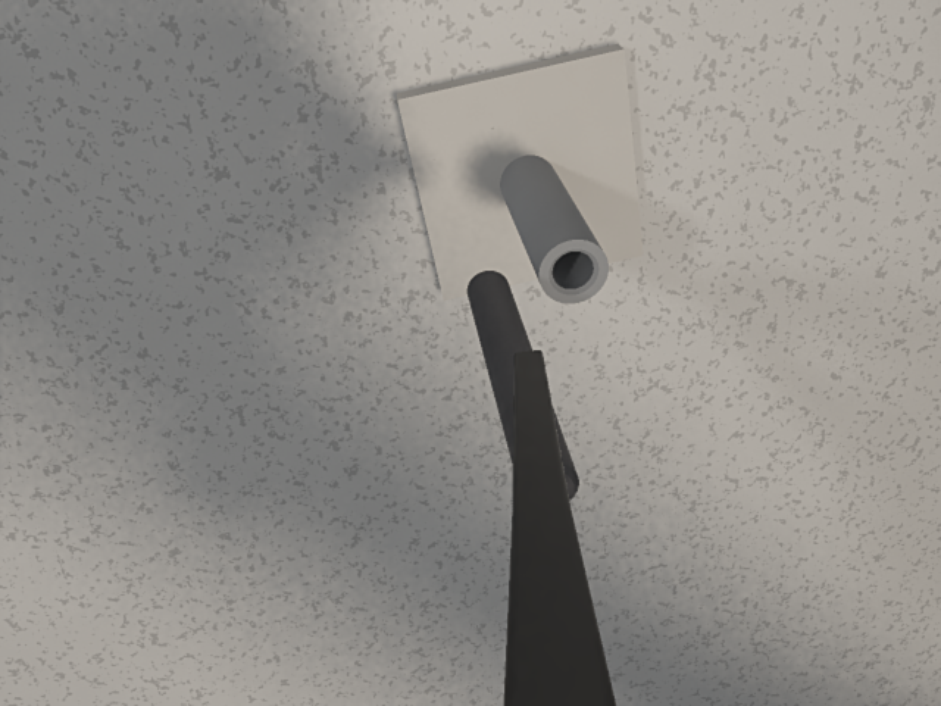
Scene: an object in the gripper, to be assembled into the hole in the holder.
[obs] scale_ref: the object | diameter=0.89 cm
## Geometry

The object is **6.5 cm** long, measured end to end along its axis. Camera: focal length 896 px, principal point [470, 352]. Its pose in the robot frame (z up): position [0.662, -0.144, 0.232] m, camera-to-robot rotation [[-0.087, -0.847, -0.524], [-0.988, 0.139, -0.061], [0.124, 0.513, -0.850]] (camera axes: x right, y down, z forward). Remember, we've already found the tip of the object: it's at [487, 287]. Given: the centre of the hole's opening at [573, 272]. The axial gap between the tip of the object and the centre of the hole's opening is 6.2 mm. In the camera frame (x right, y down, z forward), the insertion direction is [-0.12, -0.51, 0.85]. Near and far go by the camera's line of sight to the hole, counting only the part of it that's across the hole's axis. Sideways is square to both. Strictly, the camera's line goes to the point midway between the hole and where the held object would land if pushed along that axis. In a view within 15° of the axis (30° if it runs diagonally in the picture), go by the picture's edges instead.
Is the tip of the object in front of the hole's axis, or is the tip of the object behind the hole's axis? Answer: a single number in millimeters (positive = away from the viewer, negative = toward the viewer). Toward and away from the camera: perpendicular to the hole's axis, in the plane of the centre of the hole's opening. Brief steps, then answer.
Tip at [487, 287], hole at [573, 272]
Gap along the axis ≈ 6.2 mm
Pushed straight in, it lands at [483, 274]
Its miss has a component of 32.8 px toward the viewer
Scale that way ≈ 4.12 px/mm
Offset = 32.8 / 4.12 = 8.0 mm
=> -8.0
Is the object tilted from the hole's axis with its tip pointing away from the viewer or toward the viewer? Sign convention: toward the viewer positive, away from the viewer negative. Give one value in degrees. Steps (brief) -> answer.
If it were straight, the object would be seen about 28° from end-on
It's seen about 28° from end-on
Its rear end leans 28 - 28 = 0°
=> 0
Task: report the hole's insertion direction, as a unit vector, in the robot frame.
[0.00, 0.00, -1.00]
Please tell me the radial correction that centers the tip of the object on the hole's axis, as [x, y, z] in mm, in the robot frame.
[-2.4, -19.6, 0.0]
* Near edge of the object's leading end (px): [481, 274]
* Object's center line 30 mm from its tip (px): [511, 363]
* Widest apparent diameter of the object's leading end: 34 px
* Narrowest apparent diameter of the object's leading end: 29 px
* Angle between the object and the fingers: 7°
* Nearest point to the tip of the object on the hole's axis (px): [580, 285]
